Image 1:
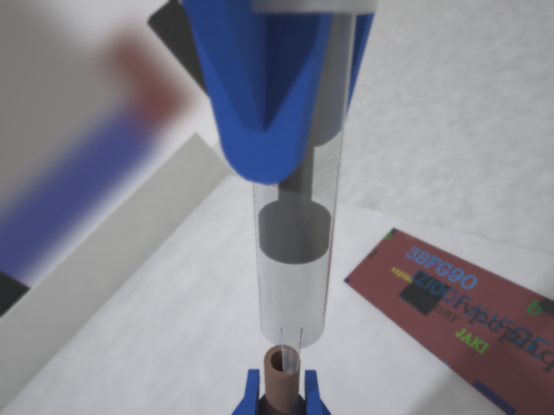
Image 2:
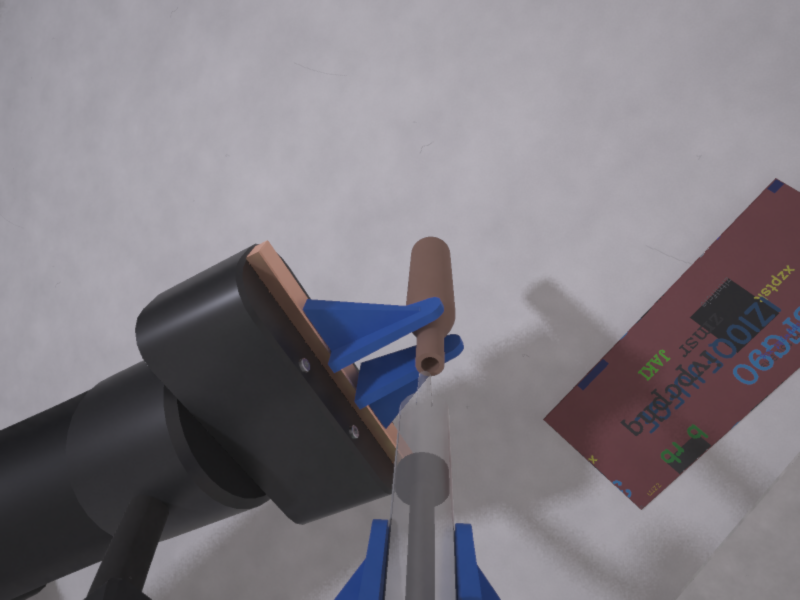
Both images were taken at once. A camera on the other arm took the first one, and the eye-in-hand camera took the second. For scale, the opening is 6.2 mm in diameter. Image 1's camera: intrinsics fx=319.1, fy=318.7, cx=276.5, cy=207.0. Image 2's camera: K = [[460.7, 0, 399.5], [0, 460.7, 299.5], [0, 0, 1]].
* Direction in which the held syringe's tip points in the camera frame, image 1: [0.01, 0.87, 0.50]
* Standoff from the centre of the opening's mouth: 2 mm
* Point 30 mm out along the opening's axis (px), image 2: [429, 430]
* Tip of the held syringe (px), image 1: [290, 366]
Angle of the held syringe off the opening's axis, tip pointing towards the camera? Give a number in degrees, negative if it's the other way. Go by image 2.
0
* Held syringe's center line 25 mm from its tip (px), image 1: [292, 295]
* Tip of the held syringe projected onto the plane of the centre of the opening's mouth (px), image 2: [424, 372]
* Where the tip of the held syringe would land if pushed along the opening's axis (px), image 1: [290, 371]
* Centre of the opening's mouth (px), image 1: [282, 360]
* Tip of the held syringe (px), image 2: [424, 375]
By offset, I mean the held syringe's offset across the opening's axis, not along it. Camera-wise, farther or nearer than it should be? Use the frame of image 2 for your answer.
Farther
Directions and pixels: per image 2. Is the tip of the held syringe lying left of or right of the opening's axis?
Left
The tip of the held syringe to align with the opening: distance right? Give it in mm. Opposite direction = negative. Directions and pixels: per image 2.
+2
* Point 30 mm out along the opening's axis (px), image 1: [282, 275]
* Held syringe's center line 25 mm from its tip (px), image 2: [423, 430]
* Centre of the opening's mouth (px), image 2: [430, 364]
